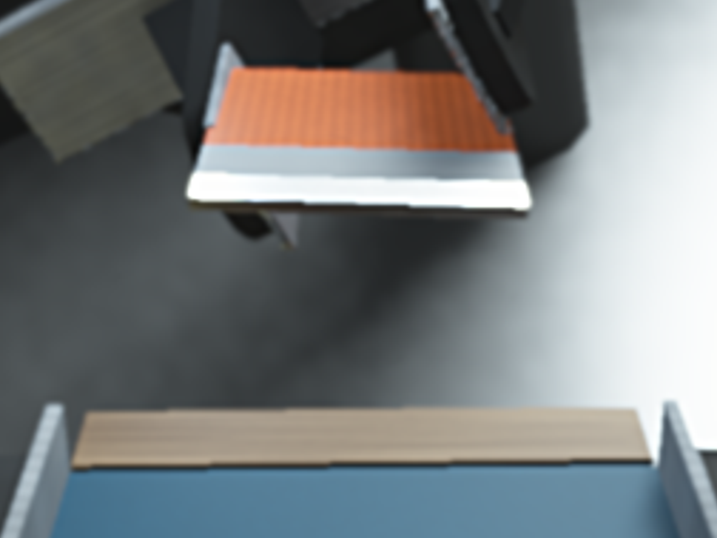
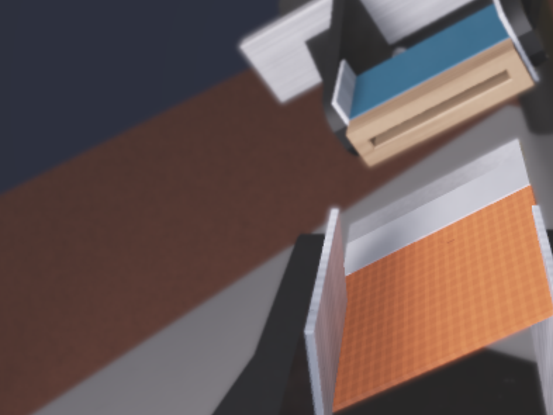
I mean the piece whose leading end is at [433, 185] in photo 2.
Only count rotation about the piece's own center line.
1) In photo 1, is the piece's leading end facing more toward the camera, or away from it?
toward

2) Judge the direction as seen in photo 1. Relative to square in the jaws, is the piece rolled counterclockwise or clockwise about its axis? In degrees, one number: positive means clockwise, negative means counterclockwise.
30

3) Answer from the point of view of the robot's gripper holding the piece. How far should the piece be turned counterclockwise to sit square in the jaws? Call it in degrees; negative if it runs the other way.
-30
